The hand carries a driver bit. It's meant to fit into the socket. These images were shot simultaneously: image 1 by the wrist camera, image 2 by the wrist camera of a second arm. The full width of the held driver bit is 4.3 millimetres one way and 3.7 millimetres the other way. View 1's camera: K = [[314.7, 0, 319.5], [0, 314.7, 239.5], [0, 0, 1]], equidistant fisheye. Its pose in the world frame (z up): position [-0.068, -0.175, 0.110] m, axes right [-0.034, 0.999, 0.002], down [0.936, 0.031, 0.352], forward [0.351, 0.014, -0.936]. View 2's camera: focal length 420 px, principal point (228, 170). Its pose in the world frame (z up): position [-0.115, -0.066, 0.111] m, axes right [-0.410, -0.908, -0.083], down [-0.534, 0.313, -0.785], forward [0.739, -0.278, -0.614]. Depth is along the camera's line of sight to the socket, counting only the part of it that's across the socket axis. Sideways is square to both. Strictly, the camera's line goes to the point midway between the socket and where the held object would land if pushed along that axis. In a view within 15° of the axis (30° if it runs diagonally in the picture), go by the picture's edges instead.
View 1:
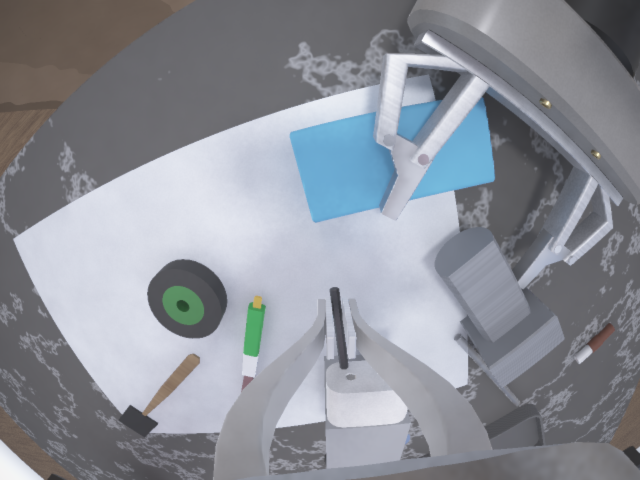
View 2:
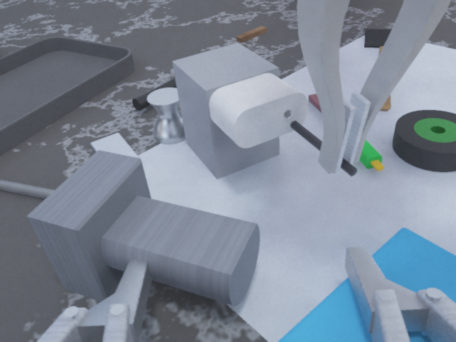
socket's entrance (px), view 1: (350, 376)
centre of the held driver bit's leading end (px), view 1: (344, 367)
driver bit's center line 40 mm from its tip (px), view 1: (334, 290)
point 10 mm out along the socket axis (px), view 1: (351, 361)
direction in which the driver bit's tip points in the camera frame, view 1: [0.13, 0.97, 0.20]
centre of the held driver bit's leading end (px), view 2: (292, 123)
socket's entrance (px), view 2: (288, 114)
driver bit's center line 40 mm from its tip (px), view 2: (352, 171)
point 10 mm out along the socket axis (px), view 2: (300, 123)
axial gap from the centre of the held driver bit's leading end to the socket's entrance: 0.4 mm
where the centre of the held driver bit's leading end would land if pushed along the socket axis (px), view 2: (292, 123)
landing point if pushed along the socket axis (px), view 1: (344, 368)
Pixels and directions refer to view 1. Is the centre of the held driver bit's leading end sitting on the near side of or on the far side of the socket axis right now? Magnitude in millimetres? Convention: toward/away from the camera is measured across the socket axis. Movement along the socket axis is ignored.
far side, 5.6 mm
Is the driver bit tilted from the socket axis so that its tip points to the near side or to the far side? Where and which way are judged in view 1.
near side
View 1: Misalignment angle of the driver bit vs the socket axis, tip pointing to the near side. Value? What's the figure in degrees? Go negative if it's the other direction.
+8
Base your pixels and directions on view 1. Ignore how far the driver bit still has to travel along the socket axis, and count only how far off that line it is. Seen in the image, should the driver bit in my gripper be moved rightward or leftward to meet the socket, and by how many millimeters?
Rightward, 3.1 mm
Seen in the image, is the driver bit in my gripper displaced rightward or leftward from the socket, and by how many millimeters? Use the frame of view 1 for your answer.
Leftward, 3.1 mm
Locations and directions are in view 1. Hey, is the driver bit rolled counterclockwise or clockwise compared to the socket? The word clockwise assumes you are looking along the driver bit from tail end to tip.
counterclockwise
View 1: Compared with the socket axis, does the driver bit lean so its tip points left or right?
right
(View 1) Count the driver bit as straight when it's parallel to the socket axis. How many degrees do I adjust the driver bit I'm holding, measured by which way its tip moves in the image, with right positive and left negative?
-7°
